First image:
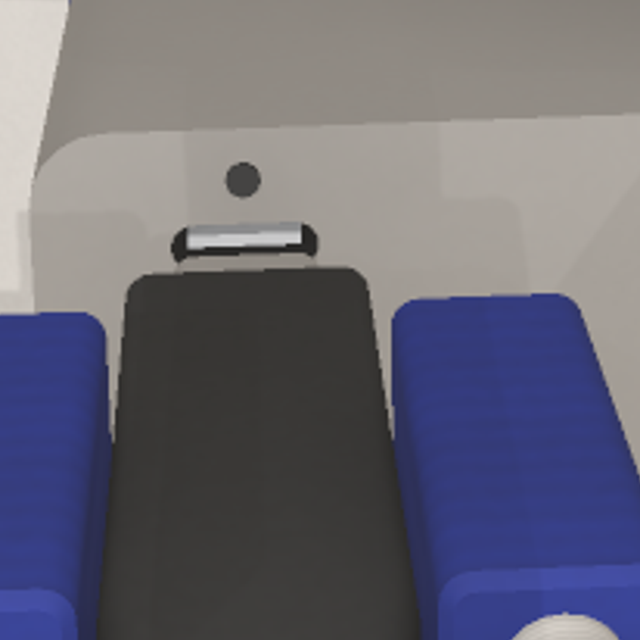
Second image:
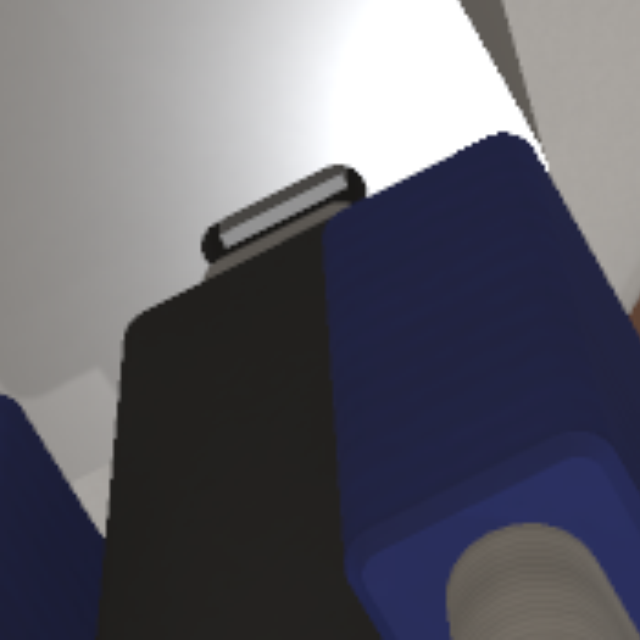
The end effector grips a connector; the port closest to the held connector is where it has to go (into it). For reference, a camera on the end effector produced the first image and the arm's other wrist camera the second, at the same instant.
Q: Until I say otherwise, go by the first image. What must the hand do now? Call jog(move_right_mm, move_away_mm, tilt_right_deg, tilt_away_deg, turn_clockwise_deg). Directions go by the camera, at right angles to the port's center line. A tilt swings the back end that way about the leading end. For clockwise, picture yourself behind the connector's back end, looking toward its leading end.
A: jog(0.0, 0.0, 0, 0, 0)
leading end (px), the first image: [246, 273]
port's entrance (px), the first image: [245, 246]
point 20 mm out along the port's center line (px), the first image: [251, 441]
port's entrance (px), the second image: [283, 218]
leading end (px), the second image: [284, 252]
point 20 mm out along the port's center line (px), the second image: [292, 459]
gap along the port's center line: 3 mm
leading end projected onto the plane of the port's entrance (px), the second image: [283, 219]
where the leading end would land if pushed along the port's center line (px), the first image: [245, 246]
